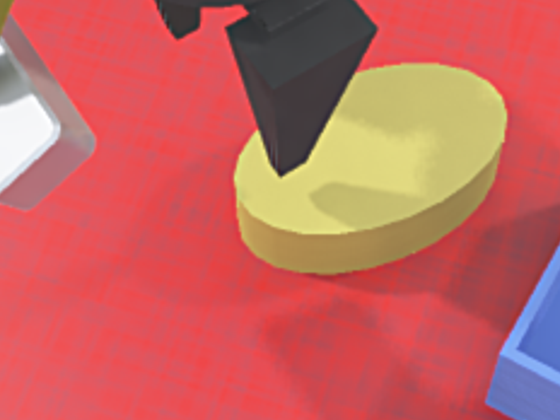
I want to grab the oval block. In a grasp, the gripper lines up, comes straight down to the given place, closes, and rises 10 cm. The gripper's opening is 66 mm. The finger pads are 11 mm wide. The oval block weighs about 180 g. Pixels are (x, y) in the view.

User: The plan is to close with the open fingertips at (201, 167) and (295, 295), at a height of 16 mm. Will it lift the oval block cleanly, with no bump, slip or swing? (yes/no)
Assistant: no
